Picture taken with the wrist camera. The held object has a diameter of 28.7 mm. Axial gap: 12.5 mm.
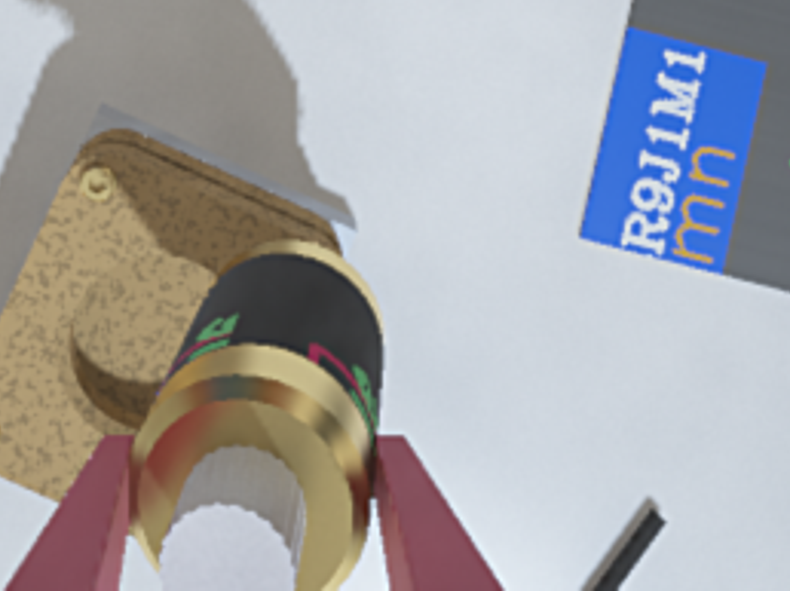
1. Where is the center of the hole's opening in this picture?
[157, 349]

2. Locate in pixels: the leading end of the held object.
[292, 327]

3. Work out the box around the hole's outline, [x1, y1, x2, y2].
[67, 259, 247, 438]

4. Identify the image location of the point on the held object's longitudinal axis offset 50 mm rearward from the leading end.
[243, 508]

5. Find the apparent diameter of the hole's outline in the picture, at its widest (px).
180 px

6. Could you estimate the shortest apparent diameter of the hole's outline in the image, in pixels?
178 px

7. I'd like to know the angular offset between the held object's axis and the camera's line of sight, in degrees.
23 degrees

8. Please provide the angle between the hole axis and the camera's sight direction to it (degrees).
24 degrees

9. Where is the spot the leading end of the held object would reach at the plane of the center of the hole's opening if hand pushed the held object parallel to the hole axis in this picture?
[290, 296]

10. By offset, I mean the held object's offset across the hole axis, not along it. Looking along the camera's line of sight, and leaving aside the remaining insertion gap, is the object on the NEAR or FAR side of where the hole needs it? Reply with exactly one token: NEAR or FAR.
NEAR

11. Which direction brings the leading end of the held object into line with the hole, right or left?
left

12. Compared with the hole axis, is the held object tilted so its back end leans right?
no

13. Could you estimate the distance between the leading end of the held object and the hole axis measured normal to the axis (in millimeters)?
23.8 mm
